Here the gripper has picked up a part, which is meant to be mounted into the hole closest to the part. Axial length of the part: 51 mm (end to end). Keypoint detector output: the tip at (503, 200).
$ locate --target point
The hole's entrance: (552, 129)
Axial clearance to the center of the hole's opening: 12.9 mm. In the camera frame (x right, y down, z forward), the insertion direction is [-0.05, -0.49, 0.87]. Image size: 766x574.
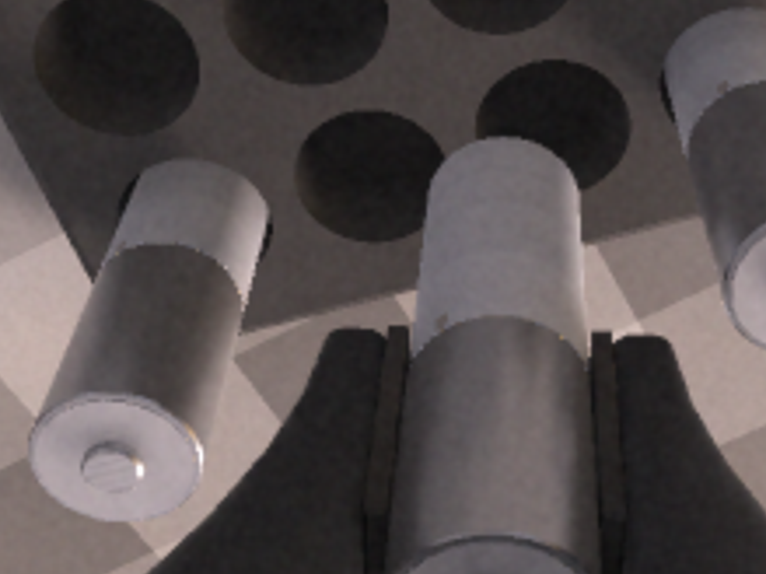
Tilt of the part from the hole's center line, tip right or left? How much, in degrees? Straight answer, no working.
2° right
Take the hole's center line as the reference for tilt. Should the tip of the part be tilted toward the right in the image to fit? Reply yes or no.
no
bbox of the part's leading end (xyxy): [428, 135, 578, 262]
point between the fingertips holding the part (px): (499, 365)
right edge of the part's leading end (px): (578, 197)
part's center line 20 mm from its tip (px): (500, 329)
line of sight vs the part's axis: 32°
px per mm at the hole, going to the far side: 8.5
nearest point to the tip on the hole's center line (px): (558, 194)
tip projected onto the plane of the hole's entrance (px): (502, 135)
